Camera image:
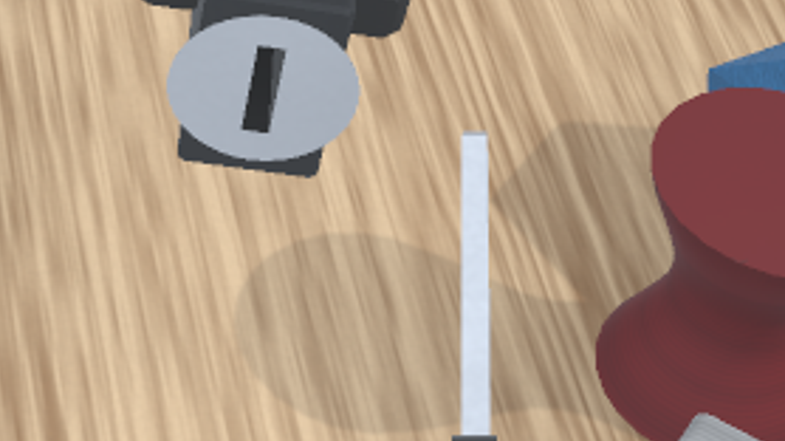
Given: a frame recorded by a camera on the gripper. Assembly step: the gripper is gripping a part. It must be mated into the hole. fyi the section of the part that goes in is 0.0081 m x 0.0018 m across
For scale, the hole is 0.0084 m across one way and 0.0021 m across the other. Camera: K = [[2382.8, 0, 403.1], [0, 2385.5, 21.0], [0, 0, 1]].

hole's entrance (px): (263, 89)
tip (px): (475, 143)
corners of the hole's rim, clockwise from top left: (257, 44), (286, 49), (268, 133), (240, 129)
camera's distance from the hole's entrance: 17.4 cm
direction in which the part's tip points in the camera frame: [0.02, -0.70, 0.71]
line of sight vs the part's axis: 47 degrees
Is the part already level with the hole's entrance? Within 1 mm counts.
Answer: yes
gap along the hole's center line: 0.6 mm
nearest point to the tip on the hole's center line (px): (263, 95)
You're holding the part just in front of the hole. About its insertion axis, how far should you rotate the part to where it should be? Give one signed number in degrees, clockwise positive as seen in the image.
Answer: +13°
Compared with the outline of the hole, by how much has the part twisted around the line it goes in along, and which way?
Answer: Anticlockwise, 13°.
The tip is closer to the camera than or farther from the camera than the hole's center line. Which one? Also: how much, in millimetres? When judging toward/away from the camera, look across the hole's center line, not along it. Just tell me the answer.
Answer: farther, 4.5 mm
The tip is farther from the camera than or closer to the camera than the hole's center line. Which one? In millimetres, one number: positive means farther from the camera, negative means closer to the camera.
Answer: 4.5
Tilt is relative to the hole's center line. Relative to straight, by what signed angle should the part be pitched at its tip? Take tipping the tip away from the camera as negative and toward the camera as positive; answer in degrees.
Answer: -4°
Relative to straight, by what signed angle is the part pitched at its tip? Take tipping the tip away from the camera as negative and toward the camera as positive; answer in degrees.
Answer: +4°
